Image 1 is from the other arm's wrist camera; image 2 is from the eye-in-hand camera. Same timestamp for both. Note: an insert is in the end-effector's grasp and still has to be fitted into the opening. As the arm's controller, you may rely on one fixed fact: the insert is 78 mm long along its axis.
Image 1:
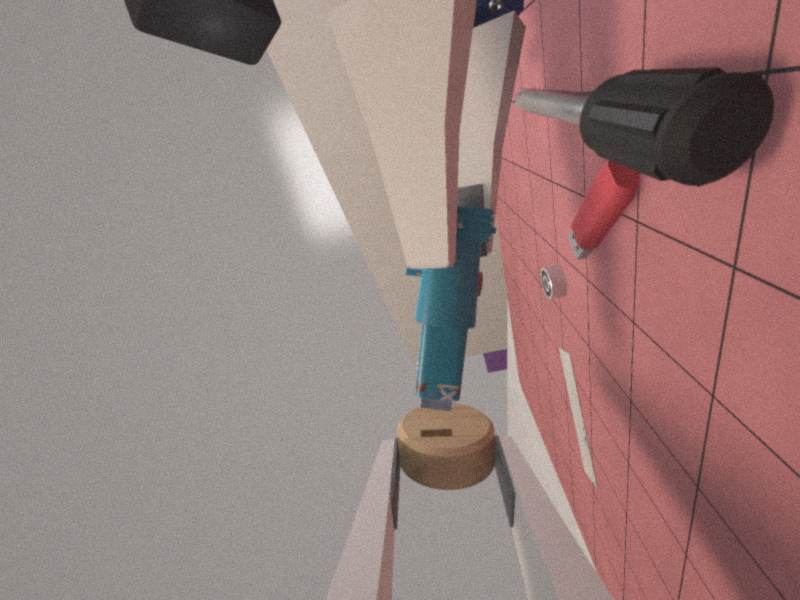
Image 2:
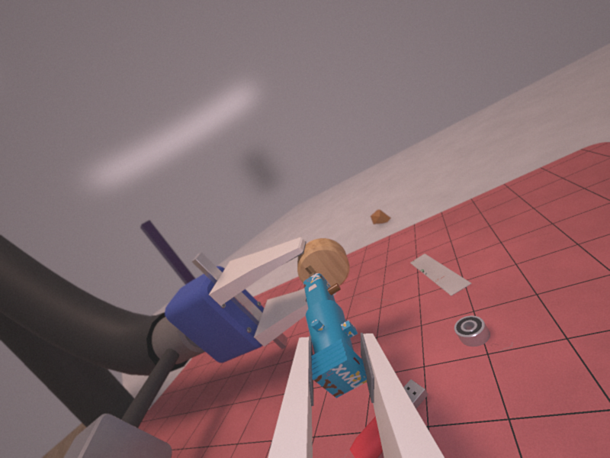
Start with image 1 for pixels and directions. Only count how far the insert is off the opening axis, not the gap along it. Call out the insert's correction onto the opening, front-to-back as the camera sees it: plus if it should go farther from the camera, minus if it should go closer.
-2.1 mm
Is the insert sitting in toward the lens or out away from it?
out
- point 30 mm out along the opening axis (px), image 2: [314, 296]
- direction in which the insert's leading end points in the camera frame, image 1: [-0.09, 0.99, 0.15]
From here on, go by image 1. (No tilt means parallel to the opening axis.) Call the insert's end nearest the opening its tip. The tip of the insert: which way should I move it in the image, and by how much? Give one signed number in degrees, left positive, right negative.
-8.3°
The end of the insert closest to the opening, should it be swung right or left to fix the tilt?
It should be swung right.
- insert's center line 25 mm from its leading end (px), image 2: [321, 302]
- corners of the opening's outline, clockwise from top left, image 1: [420, 429], [451, 428], [453, 436], [420, 437]
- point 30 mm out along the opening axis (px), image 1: [433, 361]
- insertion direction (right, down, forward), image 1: [0.06, 0.98, 0.18]
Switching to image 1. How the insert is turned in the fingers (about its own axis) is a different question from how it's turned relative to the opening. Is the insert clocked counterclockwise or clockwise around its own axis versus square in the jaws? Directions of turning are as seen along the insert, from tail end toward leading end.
counterclockwise
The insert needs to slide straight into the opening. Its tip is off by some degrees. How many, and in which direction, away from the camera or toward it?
2.3 degrees, toward the camera.
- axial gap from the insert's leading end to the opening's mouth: 10.1 mm
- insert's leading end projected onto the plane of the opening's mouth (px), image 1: [436, 430]
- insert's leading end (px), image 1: [435, 407]
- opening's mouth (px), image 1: [436, 432]
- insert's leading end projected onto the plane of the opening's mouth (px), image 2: [314, 271]
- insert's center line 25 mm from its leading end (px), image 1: [442, 347]
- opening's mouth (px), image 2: [312, 272]
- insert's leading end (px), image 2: [315, 278]
